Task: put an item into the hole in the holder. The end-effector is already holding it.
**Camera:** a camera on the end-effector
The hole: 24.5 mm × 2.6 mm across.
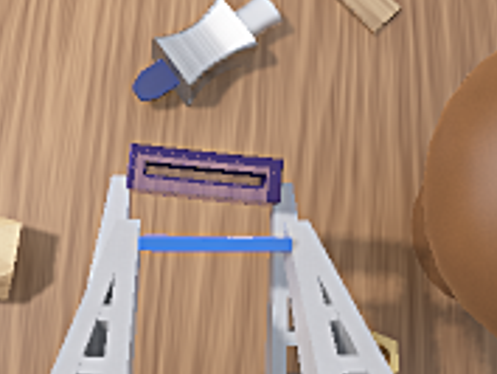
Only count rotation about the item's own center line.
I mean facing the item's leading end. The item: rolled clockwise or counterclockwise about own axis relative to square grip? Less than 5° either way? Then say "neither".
neither

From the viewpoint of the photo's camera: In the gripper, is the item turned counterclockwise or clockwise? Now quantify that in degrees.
0°
